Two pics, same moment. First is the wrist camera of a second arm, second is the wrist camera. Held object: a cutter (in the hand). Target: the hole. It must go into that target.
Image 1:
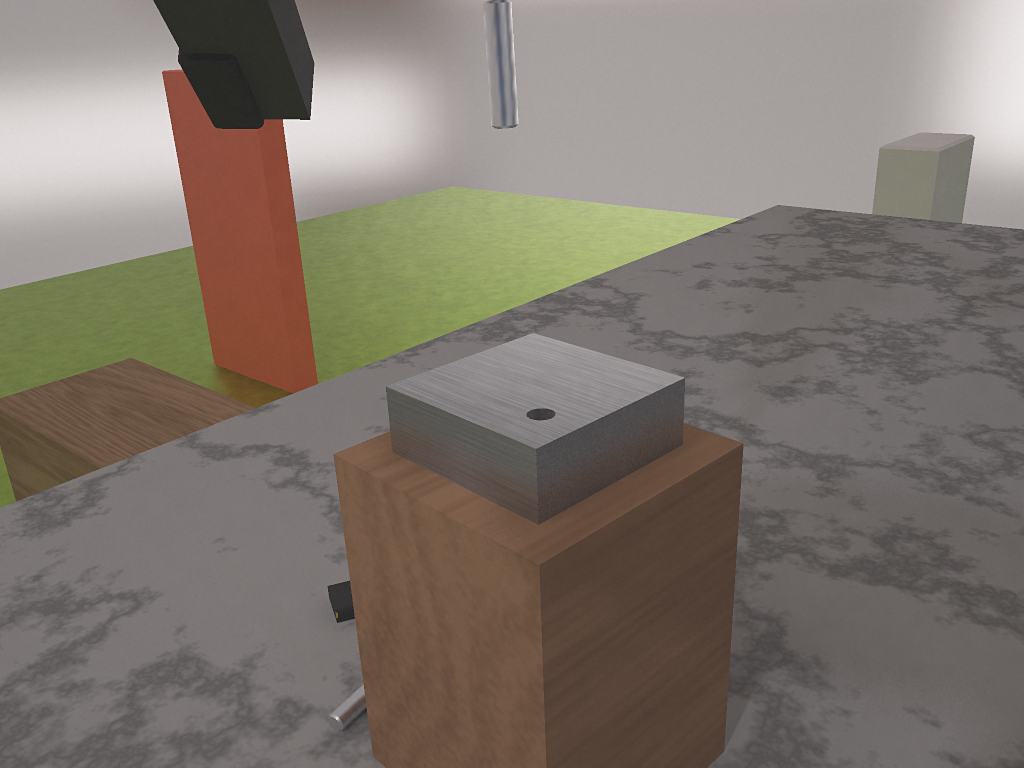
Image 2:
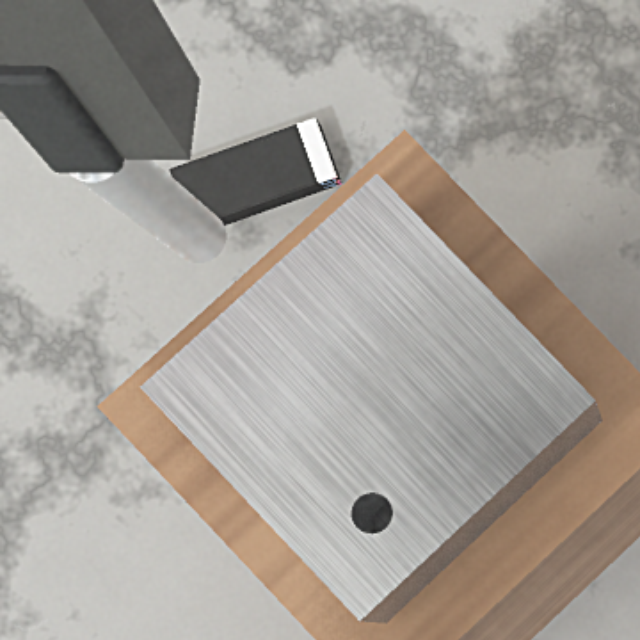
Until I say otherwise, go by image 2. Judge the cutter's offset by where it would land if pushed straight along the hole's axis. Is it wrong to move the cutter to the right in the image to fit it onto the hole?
No
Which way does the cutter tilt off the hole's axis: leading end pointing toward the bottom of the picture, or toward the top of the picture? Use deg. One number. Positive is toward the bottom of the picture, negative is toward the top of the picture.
0
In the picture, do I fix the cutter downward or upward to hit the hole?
Fix it downward in the picture.
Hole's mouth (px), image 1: [540, 414]
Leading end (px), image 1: [505, 127]
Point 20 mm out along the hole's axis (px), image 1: [538, 340]
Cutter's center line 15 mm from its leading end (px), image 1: [501, 65]
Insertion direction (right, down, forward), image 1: [0.04, 0.92, 0.38]
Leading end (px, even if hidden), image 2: [201, 238]
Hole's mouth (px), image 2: [371, 513]
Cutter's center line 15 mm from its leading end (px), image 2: [151, 198]
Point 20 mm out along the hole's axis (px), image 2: [343, 500]
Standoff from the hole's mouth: 68.5 mm
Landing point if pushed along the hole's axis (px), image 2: [340, 357]
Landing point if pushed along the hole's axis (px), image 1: [515, 373]
